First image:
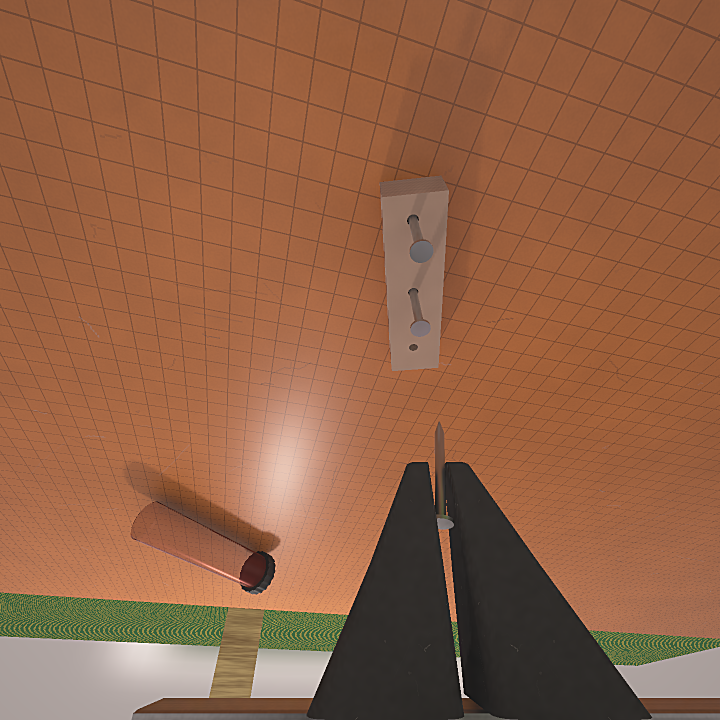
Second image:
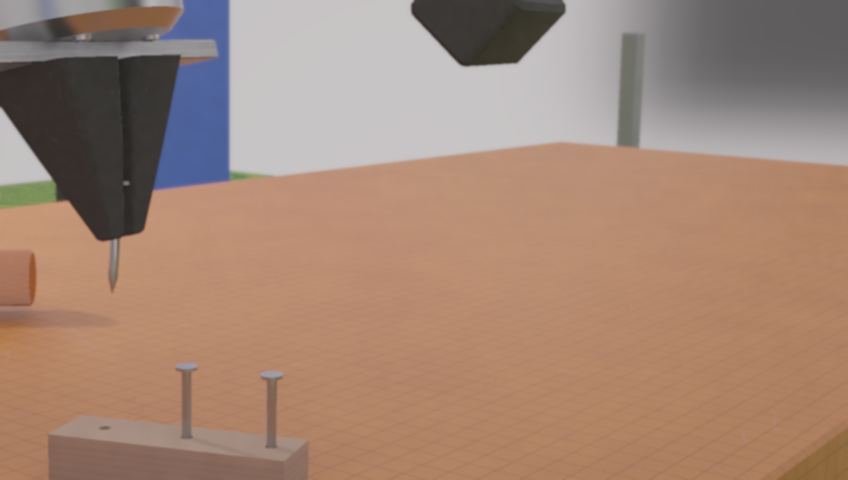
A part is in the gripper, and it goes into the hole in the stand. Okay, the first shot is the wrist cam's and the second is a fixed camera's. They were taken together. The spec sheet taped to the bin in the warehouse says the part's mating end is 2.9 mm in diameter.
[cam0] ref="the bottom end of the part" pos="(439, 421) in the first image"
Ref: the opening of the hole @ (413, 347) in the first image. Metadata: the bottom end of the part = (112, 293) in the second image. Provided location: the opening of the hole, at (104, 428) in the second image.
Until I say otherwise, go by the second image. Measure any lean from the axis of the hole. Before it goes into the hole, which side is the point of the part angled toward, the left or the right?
It's angled toward the left.

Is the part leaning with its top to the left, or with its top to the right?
Top to the right

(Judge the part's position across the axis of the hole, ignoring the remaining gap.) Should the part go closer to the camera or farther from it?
Farther

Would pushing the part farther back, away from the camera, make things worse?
No

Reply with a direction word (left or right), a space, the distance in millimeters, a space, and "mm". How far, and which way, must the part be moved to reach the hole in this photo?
left 2.7 mm

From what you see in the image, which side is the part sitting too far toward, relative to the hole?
The right

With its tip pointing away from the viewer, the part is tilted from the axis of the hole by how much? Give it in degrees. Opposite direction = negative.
-7
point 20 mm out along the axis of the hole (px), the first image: (419, 382)
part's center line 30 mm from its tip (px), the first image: (440, 514)
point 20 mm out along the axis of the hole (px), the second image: (103, 362)
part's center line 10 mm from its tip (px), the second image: (114, 258)
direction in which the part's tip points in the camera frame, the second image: [-0.06, 1.00, 0.03]
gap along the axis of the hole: 42.2 mm
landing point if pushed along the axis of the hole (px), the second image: (114, 433)
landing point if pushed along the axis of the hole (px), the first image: (422, 337)

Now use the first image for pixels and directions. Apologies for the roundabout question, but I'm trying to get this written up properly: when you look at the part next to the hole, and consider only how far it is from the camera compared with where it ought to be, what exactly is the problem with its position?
It's too close to the camera

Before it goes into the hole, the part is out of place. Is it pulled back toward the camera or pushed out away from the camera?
Pulled back
